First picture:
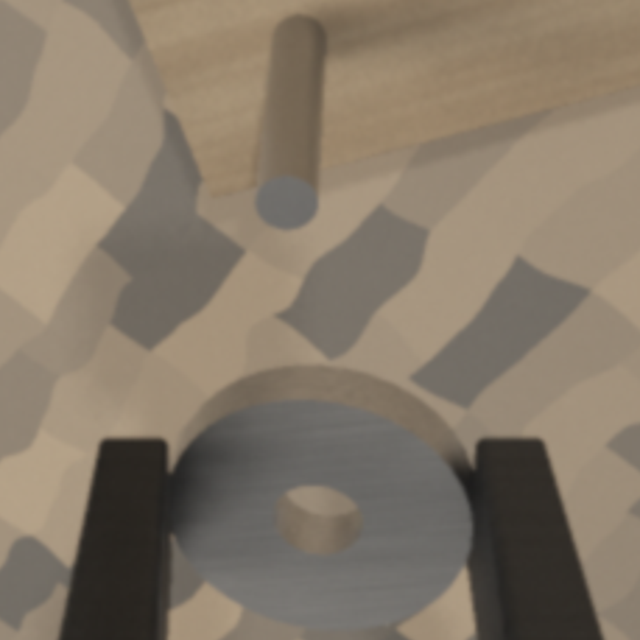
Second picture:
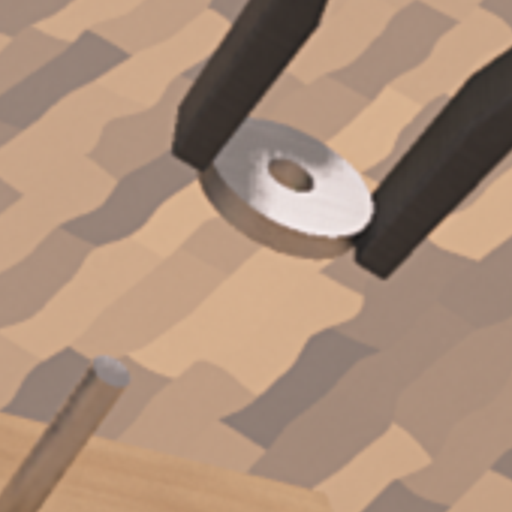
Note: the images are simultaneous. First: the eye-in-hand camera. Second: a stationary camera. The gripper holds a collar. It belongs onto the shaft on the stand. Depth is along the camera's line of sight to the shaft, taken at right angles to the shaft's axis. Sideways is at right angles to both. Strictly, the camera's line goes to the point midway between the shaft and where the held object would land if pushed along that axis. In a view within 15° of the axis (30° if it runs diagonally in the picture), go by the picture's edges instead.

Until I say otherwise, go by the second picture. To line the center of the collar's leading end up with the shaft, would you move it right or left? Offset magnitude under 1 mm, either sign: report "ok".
Left

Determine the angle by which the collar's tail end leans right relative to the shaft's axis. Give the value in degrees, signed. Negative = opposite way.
-6

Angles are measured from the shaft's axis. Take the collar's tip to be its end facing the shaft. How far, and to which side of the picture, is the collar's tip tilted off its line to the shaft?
6° to the right
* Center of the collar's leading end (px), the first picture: (325, 482)
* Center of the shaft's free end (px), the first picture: (286, 203)
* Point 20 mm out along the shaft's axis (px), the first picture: (278, 312)
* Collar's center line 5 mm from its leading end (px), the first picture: (317, 520)
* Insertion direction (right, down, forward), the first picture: [0.06, -0.58, 0.81]
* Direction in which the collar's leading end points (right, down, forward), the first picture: [0.16, -0.58, 0.80]
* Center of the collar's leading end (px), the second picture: (277, 200)
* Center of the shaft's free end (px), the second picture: (111, 371)
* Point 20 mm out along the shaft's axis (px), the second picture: (173, 283)
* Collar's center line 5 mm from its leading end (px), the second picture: (291, 175)
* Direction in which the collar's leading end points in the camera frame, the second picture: [-0.40, 0.78, 0.49]
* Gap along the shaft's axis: 43 mm
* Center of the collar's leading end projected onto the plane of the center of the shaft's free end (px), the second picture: (139, 393)
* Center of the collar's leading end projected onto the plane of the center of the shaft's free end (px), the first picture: (335, 220)

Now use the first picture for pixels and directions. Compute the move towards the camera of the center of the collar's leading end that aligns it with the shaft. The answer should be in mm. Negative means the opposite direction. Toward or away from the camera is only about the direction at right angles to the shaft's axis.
2

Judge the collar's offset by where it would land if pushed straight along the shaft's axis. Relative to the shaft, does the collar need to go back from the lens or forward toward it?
Forward toward the lens, 2 mm.
